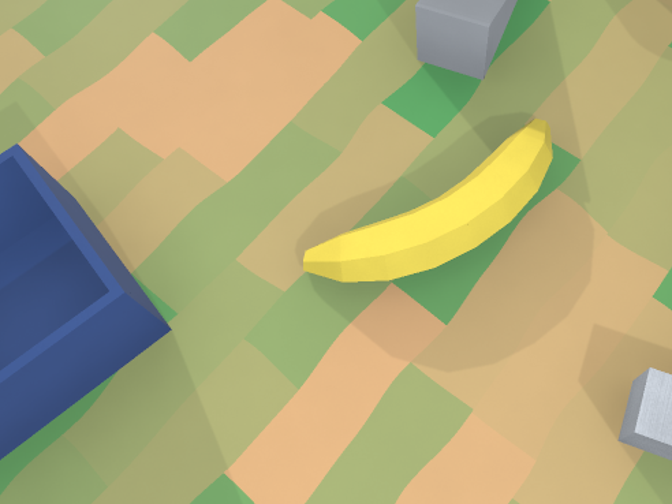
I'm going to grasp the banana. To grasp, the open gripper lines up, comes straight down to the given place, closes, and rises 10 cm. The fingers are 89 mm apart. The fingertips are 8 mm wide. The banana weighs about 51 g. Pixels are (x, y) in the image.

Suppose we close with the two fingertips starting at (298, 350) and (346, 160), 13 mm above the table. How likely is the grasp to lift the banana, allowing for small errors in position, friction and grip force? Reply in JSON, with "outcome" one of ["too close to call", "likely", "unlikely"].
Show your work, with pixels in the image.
Way in: clear.
The fingers overlap it by 4 mm from their tips.
They meet a corner or a slope.
That's too steep for friction to hold.
Answer: {"outcome": "unlikely"}
